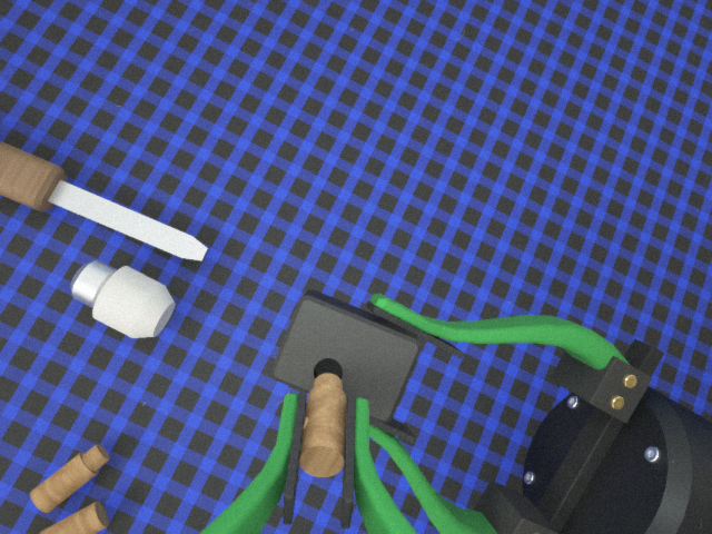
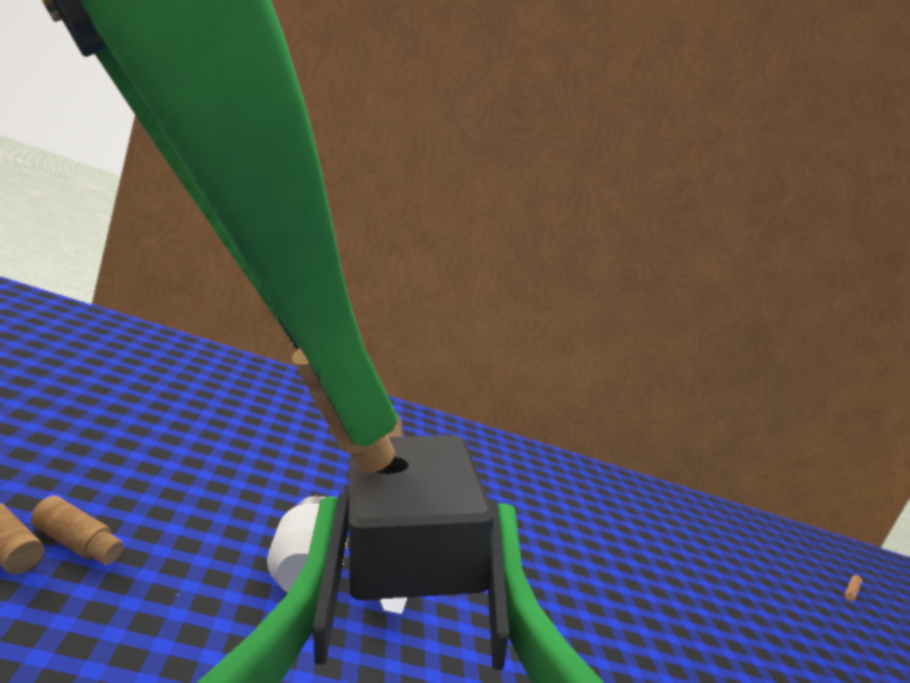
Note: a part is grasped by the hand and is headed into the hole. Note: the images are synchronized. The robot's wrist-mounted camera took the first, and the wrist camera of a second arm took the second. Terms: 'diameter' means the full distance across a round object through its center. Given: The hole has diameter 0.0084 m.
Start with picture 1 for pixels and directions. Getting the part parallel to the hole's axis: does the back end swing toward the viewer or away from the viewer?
Toward

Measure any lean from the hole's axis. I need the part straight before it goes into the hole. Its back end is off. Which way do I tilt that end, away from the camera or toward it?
Toward the camera.

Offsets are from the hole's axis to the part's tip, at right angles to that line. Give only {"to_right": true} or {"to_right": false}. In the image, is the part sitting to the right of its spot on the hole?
{"to_right": true}

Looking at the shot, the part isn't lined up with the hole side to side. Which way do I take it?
Left

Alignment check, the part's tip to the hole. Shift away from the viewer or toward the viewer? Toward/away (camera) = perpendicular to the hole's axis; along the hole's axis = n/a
Toward

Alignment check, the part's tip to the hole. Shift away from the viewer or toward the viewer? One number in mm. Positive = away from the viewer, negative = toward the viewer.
-2.6
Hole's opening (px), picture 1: (328, 372)
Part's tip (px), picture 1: (328, 383)
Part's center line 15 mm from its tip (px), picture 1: (325, 422)
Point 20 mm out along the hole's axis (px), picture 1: (323, 393)
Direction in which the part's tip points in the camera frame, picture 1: [0.01, -0.49, 0.87]
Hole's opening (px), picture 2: (388, 465)
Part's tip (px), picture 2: (376, 459)
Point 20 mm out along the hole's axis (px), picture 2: (389, 372)
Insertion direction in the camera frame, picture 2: [-0.03, 0.96, 0.27]
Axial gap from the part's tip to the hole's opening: 1.8 mm
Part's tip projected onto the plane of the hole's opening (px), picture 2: (376, 467)
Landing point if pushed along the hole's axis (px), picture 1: (328, 381)

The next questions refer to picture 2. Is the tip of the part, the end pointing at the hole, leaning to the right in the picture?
Yes

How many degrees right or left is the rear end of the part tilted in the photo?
23° left.

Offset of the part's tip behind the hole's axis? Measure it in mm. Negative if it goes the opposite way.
-1.2
